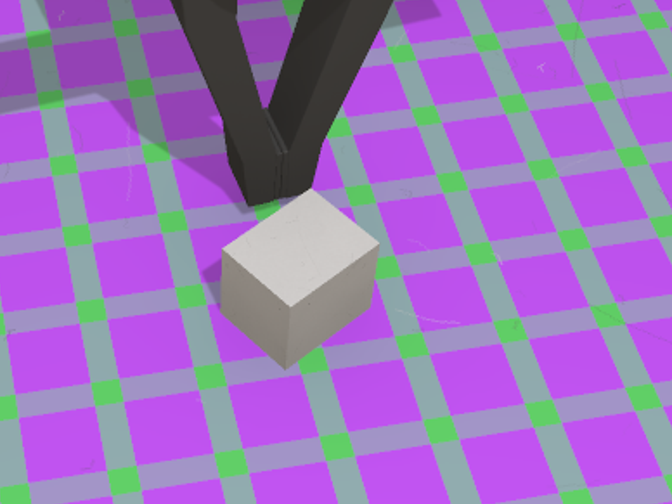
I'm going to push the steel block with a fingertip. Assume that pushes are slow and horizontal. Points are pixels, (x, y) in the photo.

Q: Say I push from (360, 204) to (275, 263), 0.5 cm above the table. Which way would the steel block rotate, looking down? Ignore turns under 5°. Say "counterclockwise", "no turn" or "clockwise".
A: counterclockwise
